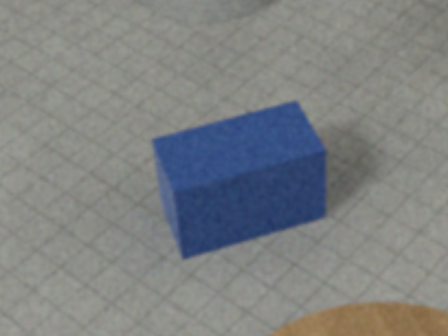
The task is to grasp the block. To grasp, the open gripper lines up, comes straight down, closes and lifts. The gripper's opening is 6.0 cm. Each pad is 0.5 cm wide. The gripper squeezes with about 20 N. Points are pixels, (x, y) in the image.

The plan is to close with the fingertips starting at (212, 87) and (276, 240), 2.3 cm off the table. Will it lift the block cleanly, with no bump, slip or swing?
Yes
